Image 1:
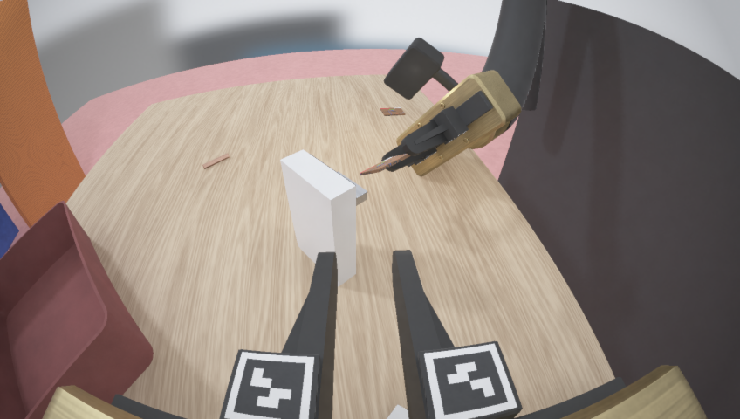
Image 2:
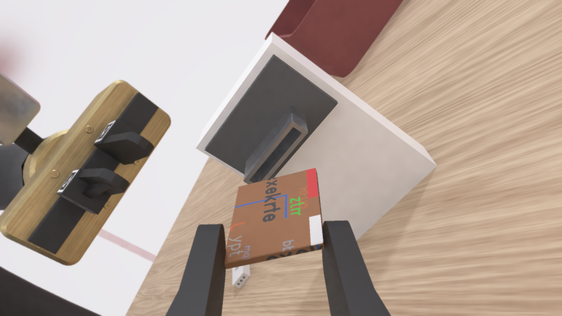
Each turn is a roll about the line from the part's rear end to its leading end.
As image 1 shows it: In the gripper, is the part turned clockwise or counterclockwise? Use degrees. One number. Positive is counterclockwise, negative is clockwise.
-16.9
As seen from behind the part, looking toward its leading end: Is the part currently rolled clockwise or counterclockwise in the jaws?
Counterclockwise
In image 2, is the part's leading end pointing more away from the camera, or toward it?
Away
